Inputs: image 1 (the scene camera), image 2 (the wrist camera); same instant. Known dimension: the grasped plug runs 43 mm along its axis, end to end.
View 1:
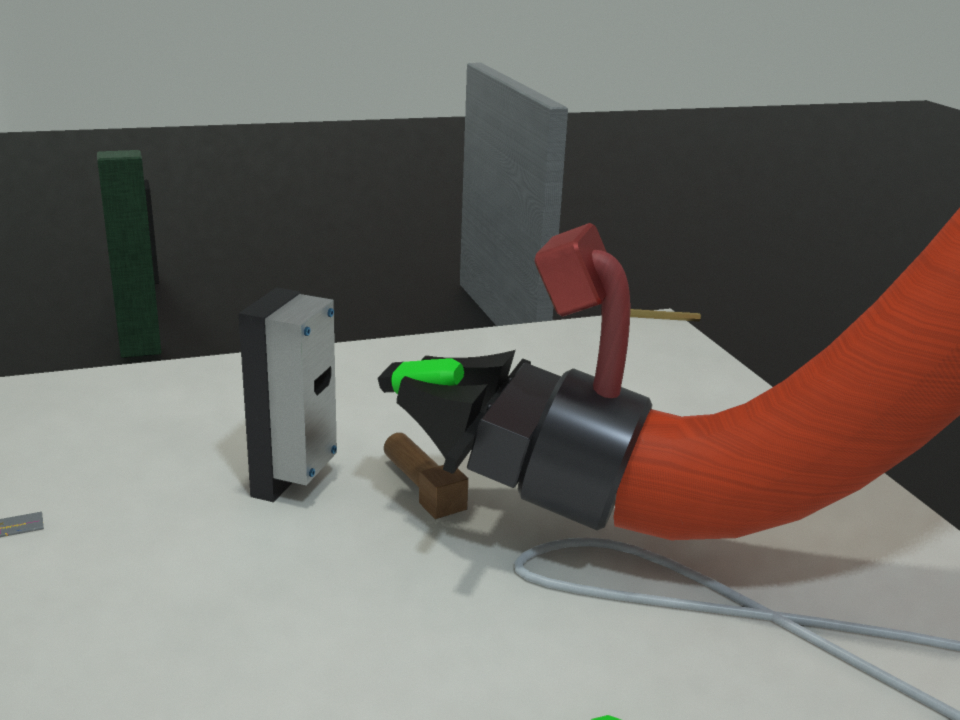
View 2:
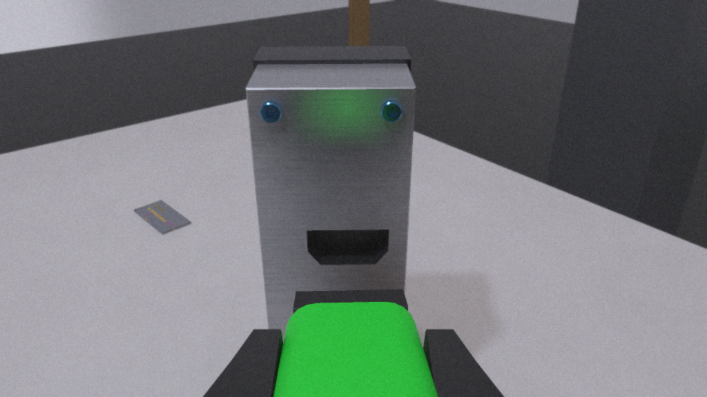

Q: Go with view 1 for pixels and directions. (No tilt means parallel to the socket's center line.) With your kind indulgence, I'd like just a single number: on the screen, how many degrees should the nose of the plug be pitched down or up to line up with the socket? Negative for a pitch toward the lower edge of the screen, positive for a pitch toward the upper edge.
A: +13°

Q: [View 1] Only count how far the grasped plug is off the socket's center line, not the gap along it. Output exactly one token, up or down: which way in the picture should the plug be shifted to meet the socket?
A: down

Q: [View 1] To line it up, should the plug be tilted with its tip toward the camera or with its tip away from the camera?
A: Tilt it 6° with its tip toward the camera.

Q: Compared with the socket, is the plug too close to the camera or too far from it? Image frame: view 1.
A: Too close
